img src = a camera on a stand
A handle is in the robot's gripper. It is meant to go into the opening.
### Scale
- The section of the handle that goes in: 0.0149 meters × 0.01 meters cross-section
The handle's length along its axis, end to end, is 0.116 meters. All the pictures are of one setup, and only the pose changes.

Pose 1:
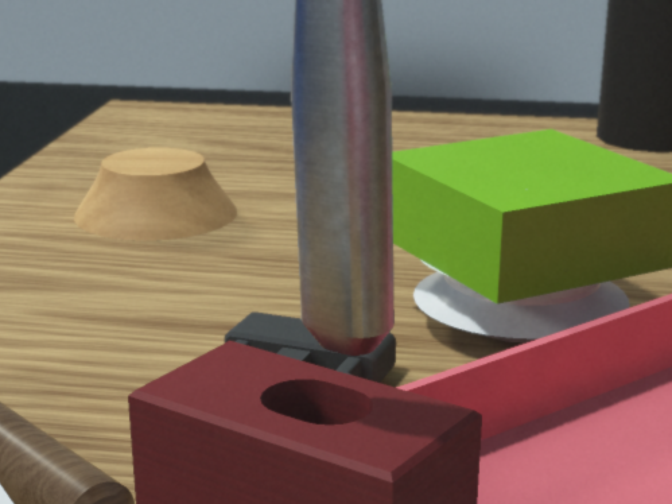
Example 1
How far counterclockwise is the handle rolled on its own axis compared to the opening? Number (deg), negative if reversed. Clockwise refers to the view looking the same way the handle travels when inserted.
0
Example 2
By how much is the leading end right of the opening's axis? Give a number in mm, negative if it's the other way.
5
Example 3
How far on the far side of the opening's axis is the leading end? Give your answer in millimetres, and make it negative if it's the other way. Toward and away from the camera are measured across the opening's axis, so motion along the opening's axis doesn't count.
-3
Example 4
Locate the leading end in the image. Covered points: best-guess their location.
[348, 345]
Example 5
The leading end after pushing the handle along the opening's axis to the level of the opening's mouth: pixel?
[347, 410]

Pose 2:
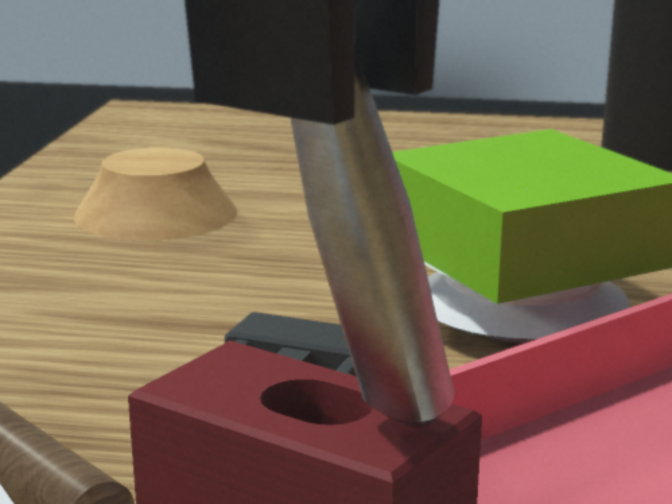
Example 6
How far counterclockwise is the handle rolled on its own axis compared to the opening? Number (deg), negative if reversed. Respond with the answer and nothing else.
-5
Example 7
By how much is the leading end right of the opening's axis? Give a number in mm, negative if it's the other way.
15
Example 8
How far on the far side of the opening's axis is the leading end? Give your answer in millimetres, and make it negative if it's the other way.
-9
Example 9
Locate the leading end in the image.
[412, 410]
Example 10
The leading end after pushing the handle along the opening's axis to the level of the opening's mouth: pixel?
[411, 426]

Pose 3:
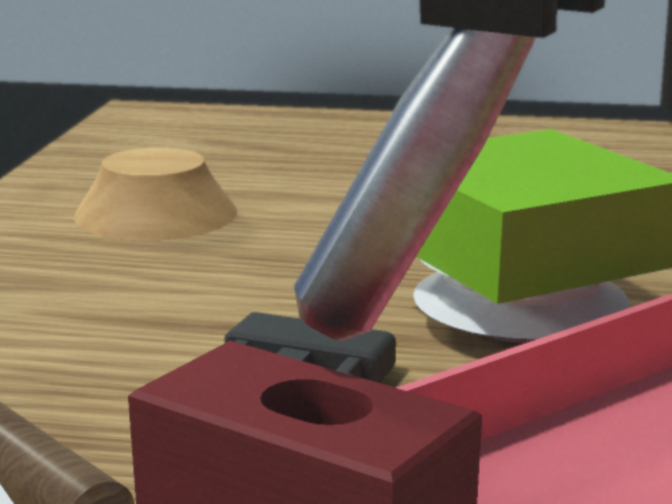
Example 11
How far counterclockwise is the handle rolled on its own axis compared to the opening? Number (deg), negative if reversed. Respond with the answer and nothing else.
29
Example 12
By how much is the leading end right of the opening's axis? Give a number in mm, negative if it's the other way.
1
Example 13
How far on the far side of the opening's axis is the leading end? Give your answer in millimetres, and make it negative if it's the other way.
15
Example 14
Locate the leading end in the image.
[322, 325]
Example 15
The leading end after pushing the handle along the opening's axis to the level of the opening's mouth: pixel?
[322, 363]

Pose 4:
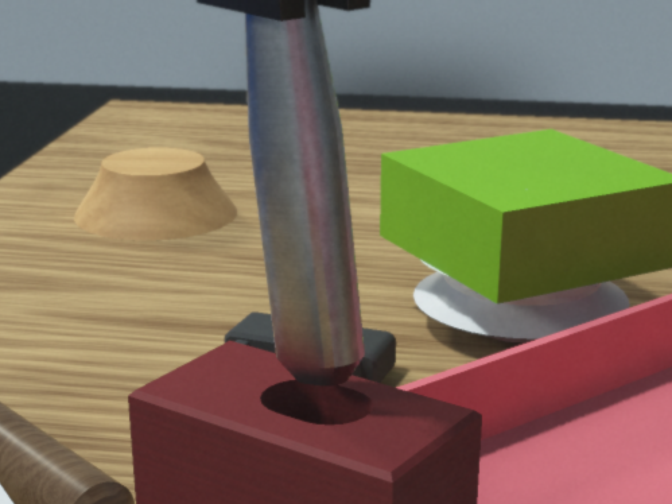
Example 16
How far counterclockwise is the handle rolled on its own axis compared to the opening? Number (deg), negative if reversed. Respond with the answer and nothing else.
1
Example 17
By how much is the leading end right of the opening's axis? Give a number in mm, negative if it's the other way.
1
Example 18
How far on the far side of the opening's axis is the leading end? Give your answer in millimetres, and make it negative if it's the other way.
2
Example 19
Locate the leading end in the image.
[322, 378]
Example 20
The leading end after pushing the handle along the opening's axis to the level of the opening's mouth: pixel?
[322, 395]

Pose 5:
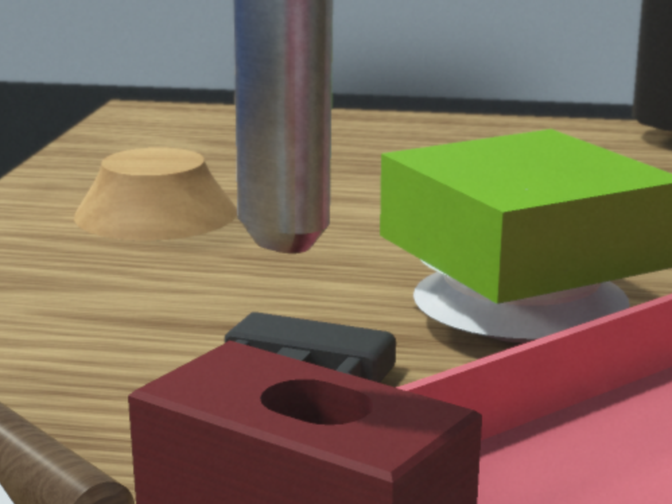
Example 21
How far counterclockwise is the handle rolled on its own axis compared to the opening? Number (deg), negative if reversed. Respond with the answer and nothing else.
-3
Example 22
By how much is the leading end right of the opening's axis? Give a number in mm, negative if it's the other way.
-5
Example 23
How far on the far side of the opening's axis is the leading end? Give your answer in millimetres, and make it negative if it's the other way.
1
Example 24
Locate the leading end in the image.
[283, 244]
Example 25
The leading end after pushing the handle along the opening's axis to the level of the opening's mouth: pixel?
[285, 399]

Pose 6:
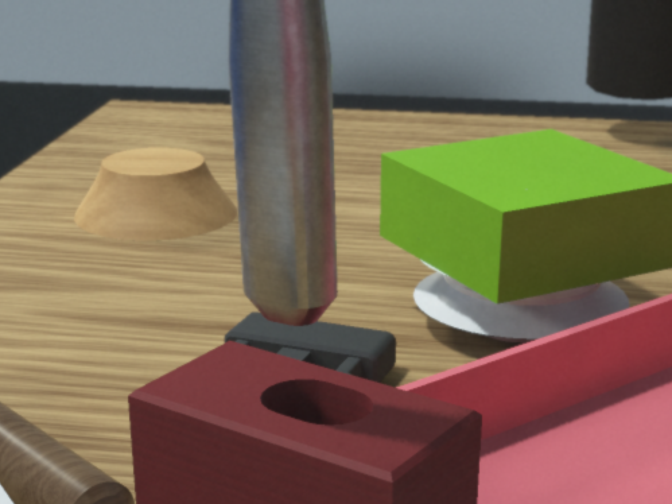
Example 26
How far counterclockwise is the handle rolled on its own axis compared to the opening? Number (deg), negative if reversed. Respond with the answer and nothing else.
6
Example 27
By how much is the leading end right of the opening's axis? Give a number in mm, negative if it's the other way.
-4
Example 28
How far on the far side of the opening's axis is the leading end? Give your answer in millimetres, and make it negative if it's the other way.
-3
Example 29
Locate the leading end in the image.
[291, 315]
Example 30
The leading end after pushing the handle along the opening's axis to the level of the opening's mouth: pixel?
[292, 408]

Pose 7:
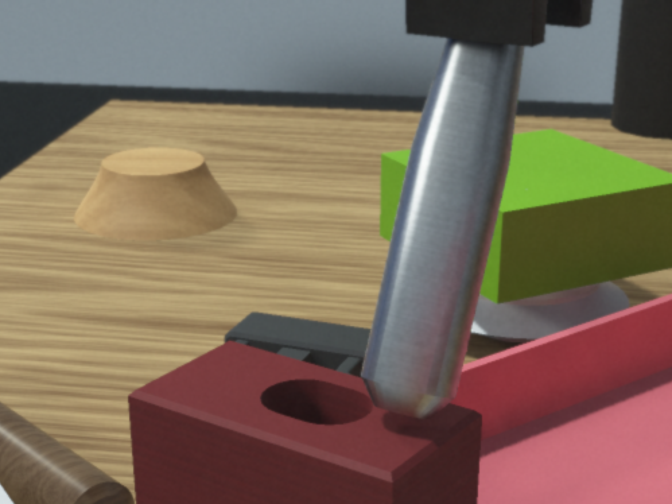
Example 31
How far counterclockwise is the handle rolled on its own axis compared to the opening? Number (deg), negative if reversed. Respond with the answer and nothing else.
13
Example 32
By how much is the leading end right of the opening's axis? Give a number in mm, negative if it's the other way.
13
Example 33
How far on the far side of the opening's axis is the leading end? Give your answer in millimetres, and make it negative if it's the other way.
-9
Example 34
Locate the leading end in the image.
[402, 411]
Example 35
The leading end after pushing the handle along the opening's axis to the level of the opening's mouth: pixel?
[401, 427]

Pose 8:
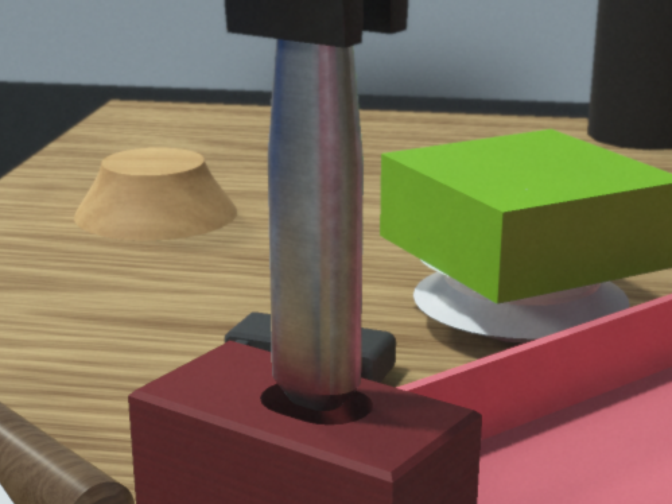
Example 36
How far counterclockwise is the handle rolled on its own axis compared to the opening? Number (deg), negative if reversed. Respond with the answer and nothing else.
0
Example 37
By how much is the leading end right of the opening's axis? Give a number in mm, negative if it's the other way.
0
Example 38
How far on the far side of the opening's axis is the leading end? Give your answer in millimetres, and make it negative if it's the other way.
0
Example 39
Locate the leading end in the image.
[316, 400]
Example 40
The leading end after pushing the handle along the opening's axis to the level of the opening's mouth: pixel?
[316, 401]
